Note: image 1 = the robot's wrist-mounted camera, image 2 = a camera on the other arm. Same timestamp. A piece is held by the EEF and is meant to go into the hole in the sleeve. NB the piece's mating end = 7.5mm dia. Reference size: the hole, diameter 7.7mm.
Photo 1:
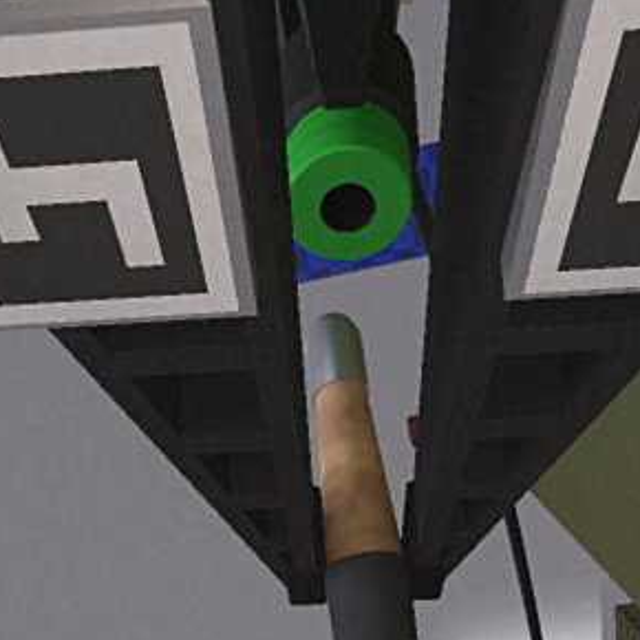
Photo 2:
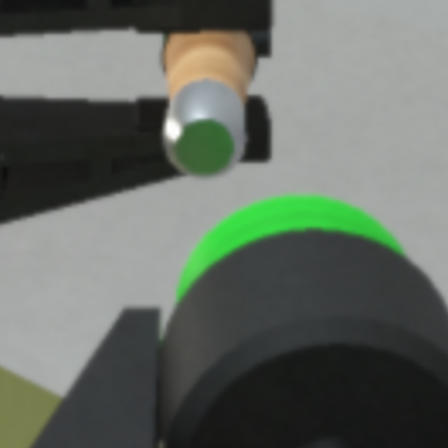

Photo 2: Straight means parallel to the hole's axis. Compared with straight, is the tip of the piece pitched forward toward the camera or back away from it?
The tip is pitched forward toward the camera.

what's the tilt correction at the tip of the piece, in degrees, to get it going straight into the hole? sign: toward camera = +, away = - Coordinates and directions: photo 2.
-6.0°

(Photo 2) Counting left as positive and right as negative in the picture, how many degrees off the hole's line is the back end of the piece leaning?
-2.6°

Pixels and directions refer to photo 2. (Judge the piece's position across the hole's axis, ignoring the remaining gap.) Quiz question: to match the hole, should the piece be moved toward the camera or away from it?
Away from it

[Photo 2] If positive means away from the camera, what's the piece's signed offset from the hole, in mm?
-3.8 mm

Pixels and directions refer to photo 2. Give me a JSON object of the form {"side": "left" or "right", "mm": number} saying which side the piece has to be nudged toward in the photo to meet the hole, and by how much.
{"side": "right", "mm": 5.4}

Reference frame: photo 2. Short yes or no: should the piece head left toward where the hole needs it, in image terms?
No

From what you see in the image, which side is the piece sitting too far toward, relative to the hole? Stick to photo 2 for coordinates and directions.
The left
